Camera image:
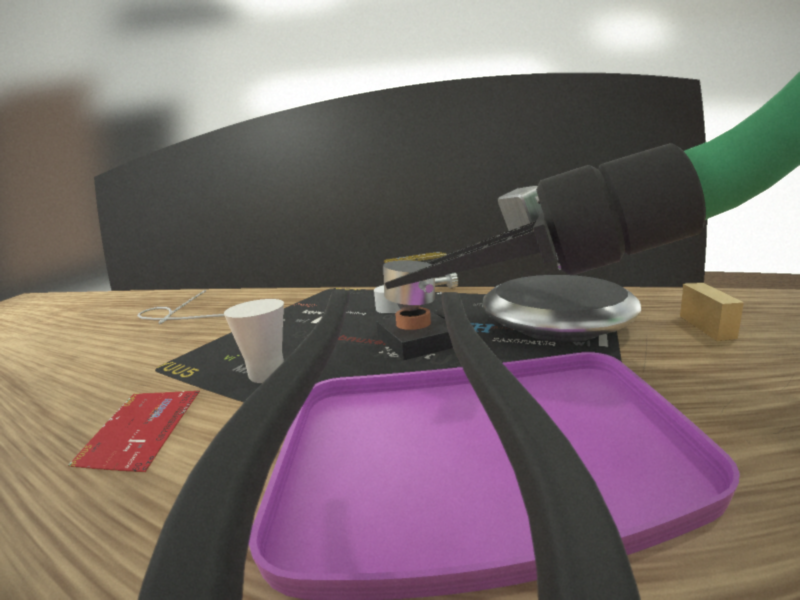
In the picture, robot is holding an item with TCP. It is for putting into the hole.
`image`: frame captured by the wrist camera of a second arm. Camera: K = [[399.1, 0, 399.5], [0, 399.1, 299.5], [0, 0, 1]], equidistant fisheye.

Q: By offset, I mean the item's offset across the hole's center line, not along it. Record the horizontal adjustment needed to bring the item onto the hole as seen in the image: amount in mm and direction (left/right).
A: 2 mm right
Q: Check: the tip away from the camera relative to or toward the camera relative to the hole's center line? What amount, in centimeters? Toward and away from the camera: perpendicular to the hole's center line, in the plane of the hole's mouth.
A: Hard to tell from this view: probably between 0.6 cm toward and 0.5 cm away. A closer look or another angle would help.
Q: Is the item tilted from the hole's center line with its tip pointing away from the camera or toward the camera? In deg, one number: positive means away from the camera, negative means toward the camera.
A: 0
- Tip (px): [409, 307]
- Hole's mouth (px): [412, 312]
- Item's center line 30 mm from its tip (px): [409, 267]
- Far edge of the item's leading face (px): [408, 305]
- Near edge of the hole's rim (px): [413, 316]
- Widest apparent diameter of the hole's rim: 27 px
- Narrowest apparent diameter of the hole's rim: 8 px
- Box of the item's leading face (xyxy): [399, 305, 418, 310]
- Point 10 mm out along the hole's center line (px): [411, 299]
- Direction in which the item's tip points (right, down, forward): [0.01, 0.96, 0.27]
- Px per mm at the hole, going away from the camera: 0.4
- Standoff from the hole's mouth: 0.3 cm
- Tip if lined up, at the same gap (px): [412, 307]
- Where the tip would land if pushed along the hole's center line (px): [409, 312]
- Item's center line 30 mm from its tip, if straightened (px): [405, 267]
